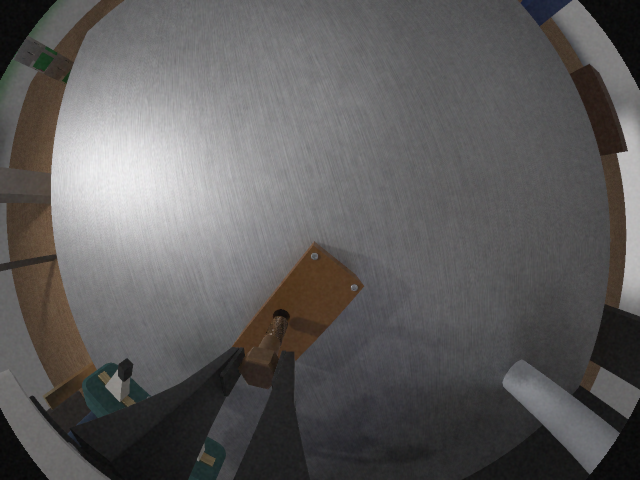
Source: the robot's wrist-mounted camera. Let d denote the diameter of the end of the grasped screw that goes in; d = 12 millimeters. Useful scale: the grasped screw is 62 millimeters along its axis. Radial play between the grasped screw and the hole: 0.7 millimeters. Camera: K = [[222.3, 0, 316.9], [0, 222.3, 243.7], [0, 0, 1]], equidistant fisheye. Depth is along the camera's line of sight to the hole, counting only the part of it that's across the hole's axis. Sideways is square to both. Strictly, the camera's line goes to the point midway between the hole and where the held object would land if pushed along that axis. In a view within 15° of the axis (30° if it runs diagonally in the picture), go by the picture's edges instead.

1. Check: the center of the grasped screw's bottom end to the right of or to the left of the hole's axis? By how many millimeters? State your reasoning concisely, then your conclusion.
Tip at [280, 322], hole at [281, 317]
Gap along the axis ≈ 7.9 mm
Pushed straight in, it lands at [281, 318]
Its miss has a component of 0.8 px right
Scale that way ≈ 1.32 px/mm
Offset = 0.8 / 1.32 = 0.6 mm
Final answer: 0.6 mm right
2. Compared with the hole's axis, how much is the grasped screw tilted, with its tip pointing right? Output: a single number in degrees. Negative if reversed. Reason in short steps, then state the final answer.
Tip at [280, 322]
50 mm back along its center line: [263, 361]
If it were straight, that would be at [265, 361]
The difference has a component of 2.1 px left
At about 1.91 px/mm, that's 2.1 / 1.91 = 1.1 mm
Its back end leans asin(1.1 / 50) = 1° that way, so its tip points right
Final answer: 1
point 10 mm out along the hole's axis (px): [279, 322]
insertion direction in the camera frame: [0.00, -0.09, 1.00]
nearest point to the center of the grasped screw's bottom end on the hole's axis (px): [279, 321]
